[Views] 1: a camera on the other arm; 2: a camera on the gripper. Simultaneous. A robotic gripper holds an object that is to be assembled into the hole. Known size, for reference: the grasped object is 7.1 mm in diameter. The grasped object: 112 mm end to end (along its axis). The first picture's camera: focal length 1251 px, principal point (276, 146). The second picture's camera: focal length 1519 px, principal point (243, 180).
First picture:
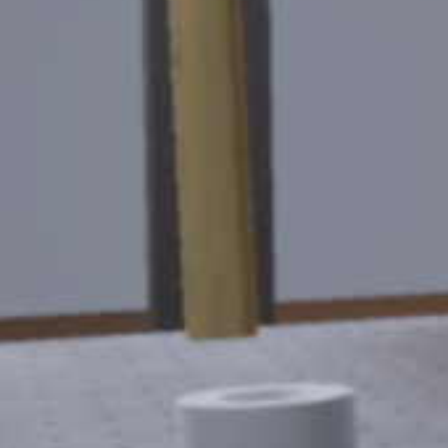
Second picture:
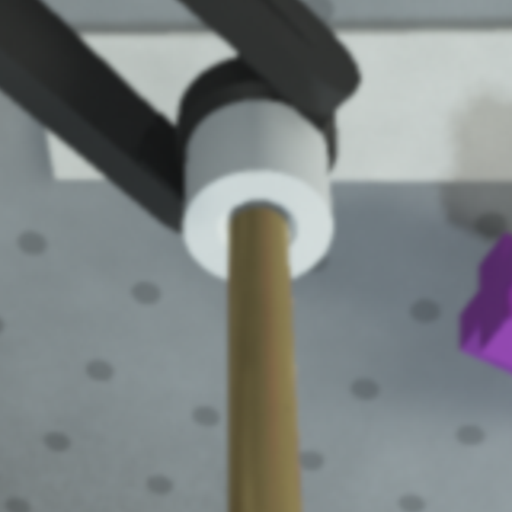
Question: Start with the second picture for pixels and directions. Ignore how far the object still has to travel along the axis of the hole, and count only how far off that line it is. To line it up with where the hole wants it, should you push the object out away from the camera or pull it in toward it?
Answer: Push out
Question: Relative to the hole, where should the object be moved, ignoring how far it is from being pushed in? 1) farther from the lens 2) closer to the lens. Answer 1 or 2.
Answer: 1
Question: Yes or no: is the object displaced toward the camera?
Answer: Yes
